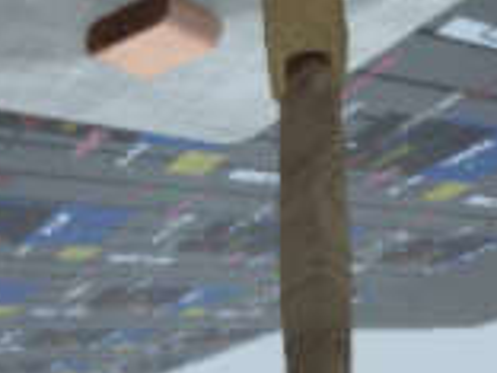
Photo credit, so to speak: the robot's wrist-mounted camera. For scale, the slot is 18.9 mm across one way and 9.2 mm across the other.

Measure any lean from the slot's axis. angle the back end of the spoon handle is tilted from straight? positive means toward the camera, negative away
+5°
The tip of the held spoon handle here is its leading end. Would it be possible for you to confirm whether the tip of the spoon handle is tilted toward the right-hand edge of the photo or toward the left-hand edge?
It is tilted toward the right-hand edge.
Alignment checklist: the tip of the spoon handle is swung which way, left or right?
right
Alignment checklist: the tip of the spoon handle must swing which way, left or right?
left
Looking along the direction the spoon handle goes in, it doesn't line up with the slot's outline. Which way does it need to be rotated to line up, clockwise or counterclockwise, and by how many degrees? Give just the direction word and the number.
counterclockwise 30
